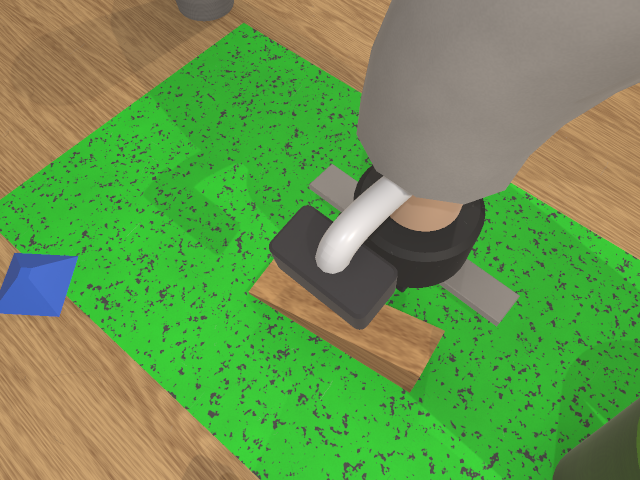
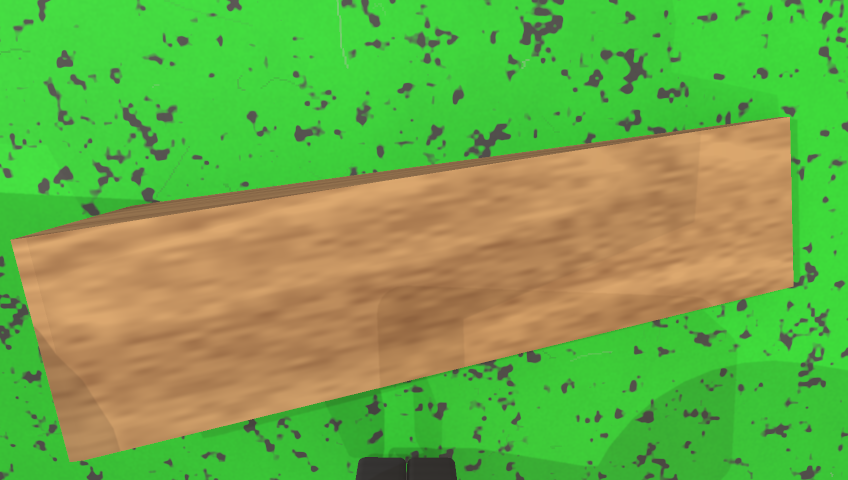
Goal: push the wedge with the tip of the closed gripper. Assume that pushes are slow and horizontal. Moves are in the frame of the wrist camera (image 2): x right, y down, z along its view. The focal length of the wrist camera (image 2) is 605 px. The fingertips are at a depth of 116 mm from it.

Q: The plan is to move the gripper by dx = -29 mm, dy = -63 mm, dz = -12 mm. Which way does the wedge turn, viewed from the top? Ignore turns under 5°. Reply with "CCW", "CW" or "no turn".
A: CW

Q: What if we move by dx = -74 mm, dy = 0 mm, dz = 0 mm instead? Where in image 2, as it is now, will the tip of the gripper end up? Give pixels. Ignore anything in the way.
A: (21, 478)
